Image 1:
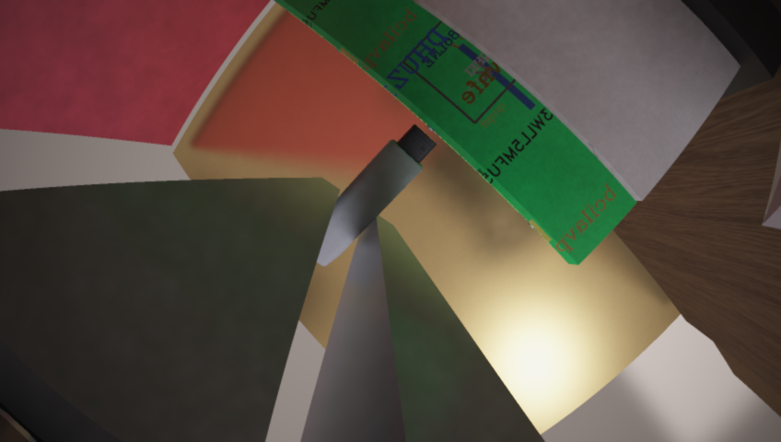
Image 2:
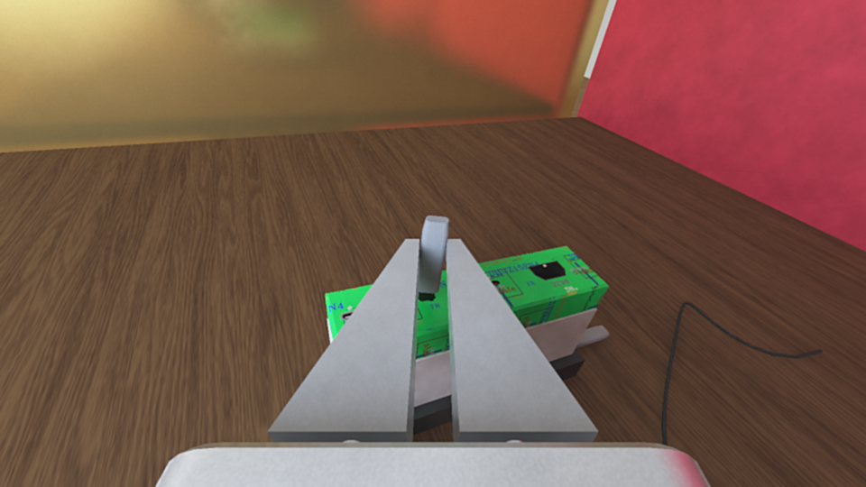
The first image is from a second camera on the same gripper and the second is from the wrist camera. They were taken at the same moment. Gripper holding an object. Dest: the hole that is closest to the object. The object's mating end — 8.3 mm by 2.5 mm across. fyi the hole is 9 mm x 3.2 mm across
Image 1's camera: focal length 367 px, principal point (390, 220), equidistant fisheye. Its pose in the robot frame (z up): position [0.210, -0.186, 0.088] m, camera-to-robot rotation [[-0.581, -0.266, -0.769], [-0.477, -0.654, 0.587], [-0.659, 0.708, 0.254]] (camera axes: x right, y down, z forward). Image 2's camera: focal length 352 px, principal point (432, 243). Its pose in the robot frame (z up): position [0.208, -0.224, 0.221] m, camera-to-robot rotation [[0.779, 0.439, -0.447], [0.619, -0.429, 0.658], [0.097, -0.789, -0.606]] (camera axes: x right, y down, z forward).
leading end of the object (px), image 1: (426, 134)
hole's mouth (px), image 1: (427, 125)
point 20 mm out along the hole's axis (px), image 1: (378, 179)
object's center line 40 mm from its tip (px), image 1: (329, 236)
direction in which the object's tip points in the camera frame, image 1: [0.67, -0.68, -0.28]
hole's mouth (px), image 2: (427, 298)
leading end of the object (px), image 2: (425, 299)
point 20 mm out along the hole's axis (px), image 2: (431, 269)
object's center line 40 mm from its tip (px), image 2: (435, 234)
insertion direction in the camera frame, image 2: [-0.10, 0.79, 0.61]
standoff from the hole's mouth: 2 mm
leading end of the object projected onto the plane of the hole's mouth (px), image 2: (425, 301)
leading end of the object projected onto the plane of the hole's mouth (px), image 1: (431, 128)

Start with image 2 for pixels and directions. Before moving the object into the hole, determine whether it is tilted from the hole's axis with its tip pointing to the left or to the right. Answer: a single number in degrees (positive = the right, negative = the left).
-1

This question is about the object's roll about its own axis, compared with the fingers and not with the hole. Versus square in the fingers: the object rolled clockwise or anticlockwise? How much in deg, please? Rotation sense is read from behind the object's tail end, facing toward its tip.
0°

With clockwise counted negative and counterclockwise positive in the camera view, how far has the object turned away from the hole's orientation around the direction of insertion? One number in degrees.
-22°

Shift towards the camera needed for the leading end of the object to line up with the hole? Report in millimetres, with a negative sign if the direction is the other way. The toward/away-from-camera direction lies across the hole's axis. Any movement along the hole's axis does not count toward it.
-3

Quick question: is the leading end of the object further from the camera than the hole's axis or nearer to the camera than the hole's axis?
nearer

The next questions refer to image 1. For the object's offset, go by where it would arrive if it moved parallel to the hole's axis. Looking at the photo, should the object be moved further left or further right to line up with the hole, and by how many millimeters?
Further left, 1 mm
